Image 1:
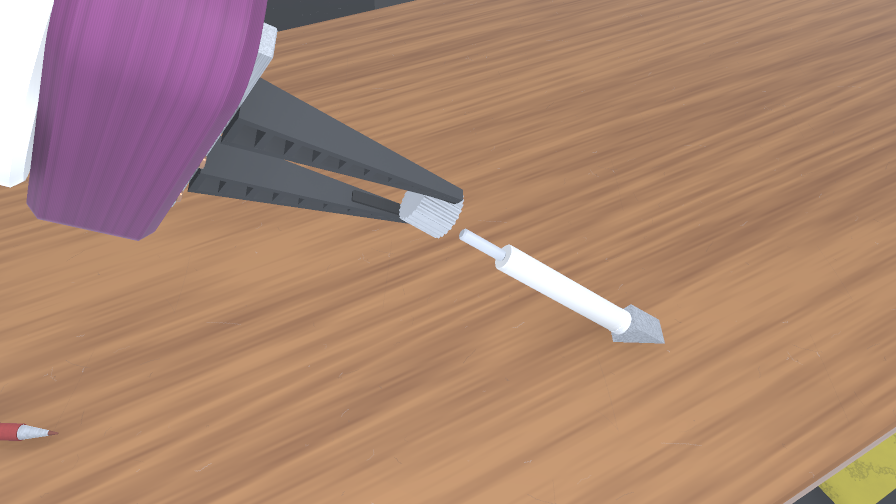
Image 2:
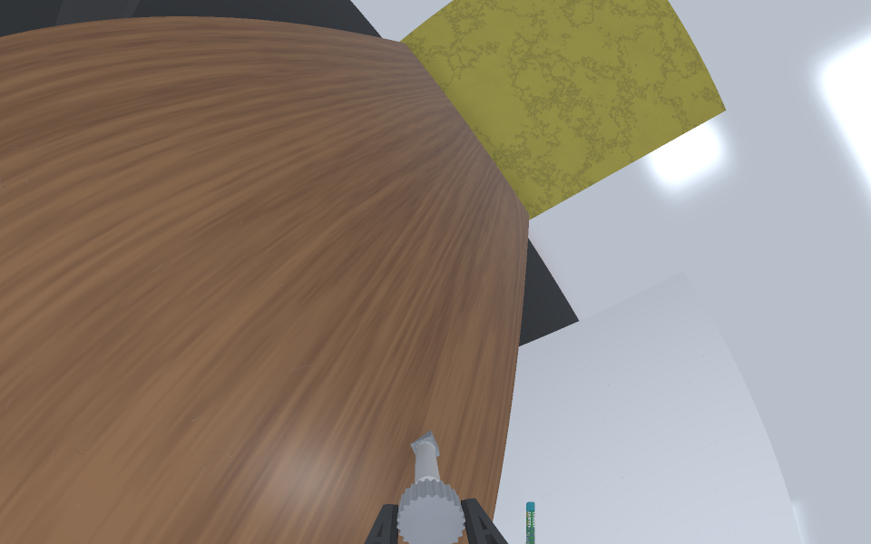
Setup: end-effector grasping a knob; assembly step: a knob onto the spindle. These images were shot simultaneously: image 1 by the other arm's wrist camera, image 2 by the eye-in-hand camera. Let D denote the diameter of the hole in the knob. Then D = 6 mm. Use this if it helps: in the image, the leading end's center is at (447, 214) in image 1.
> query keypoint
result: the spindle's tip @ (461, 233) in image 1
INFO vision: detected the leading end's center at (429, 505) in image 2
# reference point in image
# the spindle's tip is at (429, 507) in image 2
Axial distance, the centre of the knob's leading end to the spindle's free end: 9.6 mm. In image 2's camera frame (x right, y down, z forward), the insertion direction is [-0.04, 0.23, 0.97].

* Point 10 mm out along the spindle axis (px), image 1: (444, 223)
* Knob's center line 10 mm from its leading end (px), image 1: (430, 204)
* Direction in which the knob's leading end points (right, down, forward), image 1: [0.80, 0.43, 0.42]
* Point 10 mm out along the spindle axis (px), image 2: (430, 516)
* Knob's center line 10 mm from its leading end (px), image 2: (430, 515)
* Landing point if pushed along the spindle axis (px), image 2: (429, 497)
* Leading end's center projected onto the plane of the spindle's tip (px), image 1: (464, 224)

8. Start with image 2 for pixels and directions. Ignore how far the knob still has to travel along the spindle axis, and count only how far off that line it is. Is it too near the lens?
Yes

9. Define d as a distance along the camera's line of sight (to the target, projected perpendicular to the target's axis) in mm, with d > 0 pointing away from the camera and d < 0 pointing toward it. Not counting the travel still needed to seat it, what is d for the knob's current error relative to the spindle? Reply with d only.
-5.0
